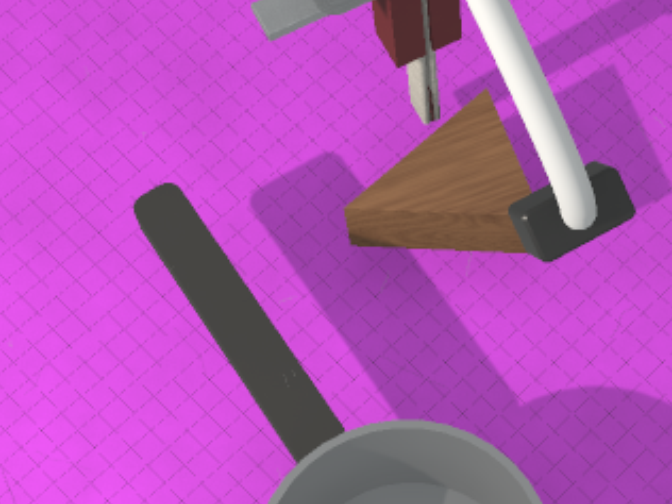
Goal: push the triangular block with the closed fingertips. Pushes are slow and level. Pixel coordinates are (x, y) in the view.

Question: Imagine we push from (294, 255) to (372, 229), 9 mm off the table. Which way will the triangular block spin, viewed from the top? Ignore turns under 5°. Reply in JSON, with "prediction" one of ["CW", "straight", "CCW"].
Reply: {"prediction": "straight"}
